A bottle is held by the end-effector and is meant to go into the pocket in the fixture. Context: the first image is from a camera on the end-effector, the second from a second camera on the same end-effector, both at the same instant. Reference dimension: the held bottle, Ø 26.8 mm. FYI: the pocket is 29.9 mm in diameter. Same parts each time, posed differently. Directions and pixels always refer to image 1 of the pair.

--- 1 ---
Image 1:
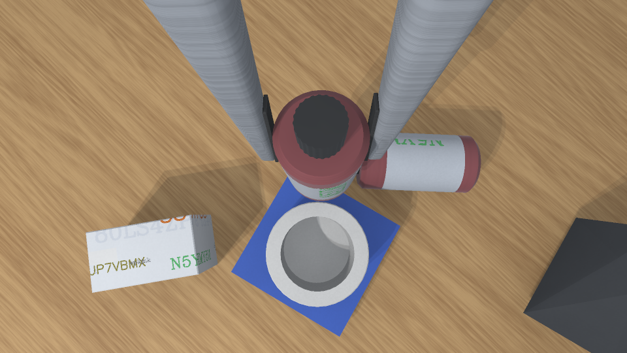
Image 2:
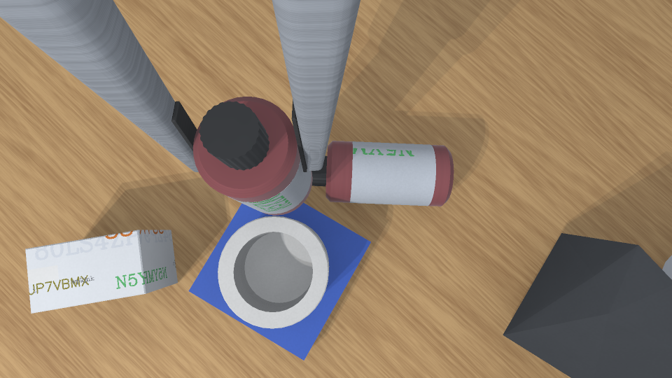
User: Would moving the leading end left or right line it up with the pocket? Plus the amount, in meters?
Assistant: 0.0016 m left
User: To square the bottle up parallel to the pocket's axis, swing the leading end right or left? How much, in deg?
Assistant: 2° left
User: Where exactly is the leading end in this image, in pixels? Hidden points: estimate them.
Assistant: [321, 168]

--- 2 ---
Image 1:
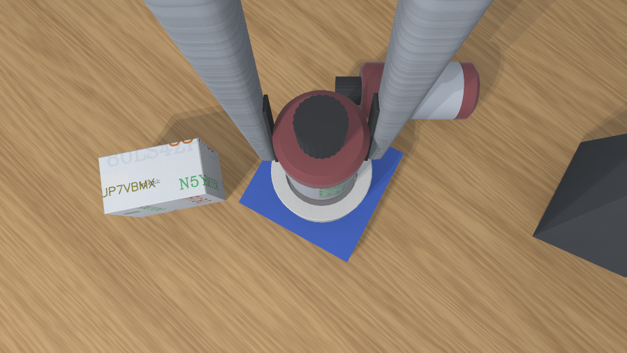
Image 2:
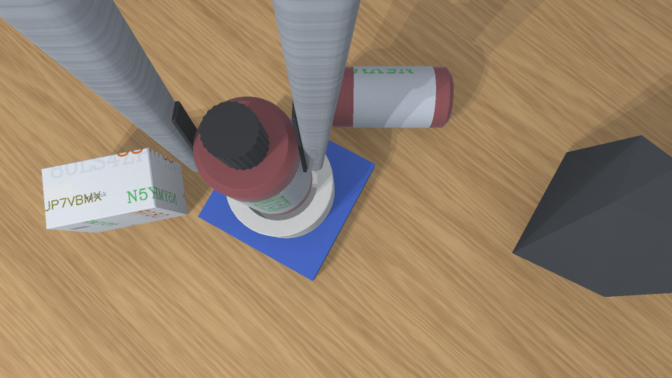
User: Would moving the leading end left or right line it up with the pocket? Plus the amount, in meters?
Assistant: 0.0000 m
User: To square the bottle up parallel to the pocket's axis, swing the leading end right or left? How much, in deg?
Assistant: 0°
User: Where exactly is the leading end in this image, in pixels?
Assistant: [321, 168]

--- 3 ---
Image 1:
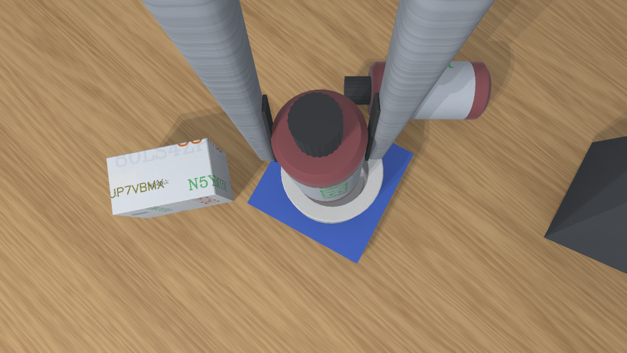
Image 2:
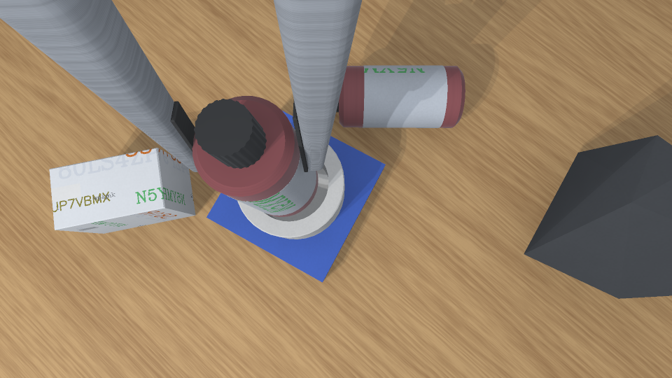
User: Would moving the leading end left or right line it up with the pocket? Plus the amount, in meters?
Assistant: 0.0020 m right
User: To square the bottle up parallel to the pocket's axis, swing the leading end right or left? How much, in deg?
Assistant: 3° left
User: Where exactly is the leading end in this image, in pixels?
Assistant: [327, 170]
